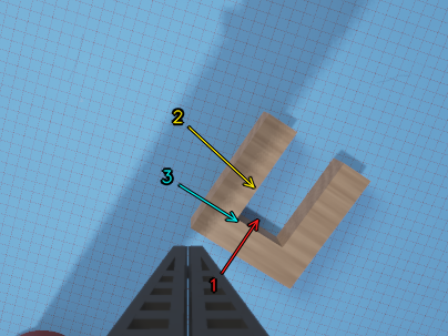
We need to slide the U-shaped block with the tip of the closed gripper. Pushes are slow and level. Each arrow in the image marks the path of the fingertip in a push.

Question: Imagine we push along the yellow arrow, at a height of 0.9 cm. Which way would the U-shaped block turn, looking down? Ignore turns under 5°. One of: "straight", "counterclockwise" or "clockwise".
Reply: straight
